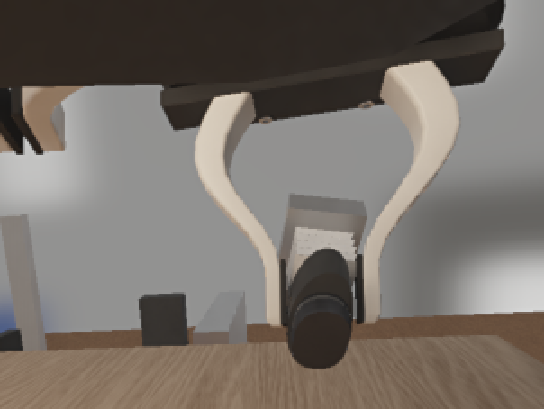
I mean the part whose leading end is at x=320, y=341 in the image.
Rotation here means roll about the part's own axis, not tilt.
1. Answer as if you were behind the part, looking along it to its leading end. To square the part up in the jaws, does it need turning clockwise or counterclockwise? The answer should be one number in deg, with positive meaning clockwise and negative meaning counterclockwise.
13
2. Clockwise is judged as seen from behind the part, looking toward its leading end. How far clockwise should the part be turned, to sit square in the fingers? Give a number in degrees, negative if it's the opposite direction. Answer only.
13
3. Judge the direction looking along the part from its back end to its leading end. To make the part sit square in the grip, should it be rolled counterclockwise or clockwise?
Clockwise
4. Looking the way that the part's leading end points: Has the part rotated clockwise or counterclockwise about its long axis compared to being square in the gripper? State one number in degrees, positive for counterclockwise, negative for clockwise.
13
